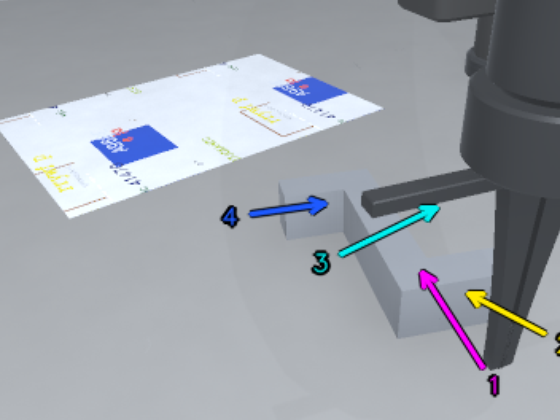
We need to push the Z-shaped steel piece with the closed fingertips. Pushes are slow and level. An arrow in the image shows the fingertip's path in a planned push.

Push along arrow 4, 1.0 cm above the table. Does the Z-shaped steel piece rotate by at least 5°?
Yes
